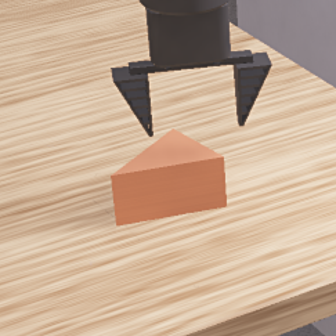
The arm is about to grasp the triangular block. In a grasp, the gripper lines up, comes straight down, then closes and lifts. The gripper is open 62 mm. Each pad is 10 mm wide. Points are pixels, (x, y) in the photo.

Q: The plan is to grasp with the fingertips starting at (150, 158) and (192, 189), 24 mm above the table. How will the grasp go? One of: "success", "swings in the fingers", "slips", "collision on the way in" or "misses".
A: success
